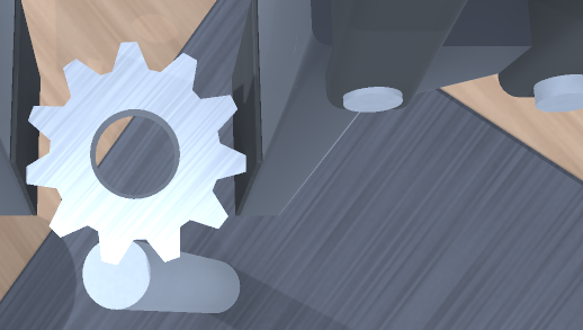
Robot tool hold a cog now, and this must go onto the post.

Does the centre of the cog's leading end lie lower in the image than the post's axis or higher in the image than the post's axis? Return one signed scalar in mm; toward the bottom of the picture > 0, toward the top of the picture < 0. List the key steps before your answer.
Leading end at (135, 155), post at (116, 273)
Gap along the axis ≈ 8.0 mm
Pushed straight on, it lands at (153, 164)
Its miss has a component of 114.9 px toward the top of the picture
Scale that way ≈ 7.22 px/mm
Offset = 114.9 / 7.22 = 15.9 mm
So: -15.9
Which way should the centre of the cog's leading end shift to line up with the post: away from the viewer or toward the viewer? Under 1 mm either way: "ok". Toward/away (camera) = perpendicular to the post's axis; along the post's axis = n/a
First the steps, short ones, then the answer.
Leading end at (135, 155), post at (116, 273)
Gap along the axis ≈ 8.0 mm
Pushed straight on, it lands at (153, 164)
Its miss has a component of 4.1 px toward the viewer
Scale that way ≈ 6.8 px/mm
Offset = 4.1 / 6.8 = 0.6 mm
So: ok
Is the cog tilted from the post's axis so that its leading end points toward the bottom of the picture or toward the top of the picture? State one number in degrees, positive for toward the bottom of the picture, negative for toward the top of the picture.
-3
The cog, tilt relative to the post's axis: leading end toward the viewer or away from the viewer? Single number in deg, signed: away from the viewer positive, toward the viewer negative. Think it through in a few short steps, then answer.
If it were straight, the cog would be seen about 20° from end-on
It's seen about 1° from end-on
Its tail end leans 20 - 1 = 19° toward the viewer, so its leading end points away from the viewer
So: 19
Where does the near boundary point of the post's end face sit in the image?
(148, 283)
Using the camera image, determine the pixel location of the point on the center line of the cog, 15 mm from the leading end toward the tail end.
(135, 154)
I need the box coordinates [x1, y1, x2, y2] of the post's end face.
[82, 237, 150, 309]
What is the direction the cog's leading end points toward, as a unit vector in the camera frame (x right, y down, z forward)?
[0.00, -0.01, 1.00]
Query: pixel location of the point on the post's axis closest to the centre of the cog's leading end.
(96, 270)
